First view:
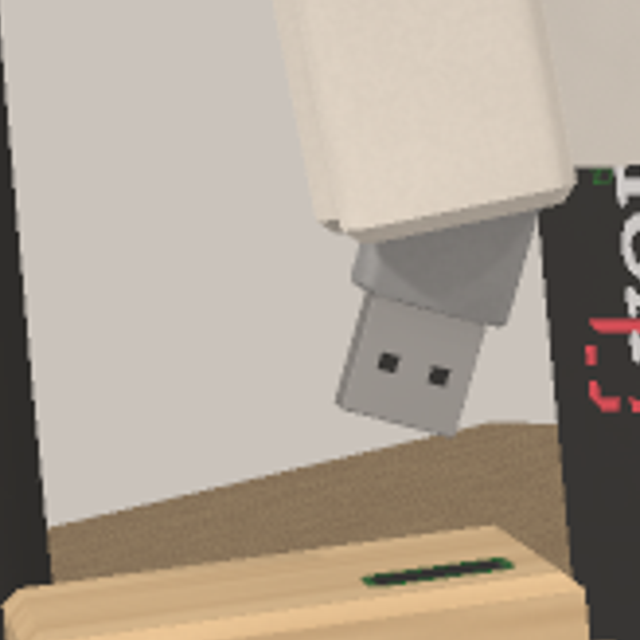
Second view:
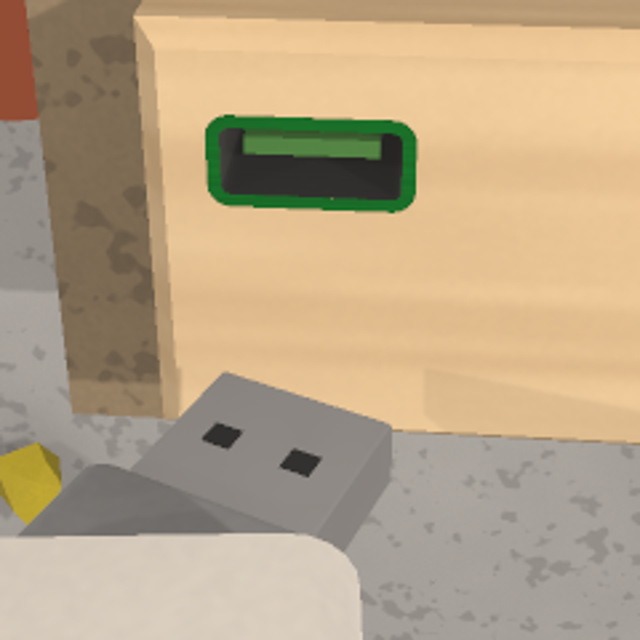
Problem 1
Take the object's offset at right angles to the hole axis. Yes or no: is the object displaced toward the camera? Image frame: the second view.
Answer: No
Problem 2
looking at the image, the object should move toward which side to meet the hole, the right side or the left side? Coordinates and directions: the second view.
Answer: the left side
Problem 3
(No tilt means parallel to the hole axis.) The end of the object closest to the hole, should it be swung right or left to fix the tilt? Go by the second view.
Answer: It should be swung left.
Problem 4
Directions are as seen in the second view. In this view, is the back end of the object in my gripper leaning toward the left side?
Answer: Yes
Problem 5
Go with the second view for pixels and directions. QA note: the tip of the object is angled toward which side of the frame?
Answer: Right
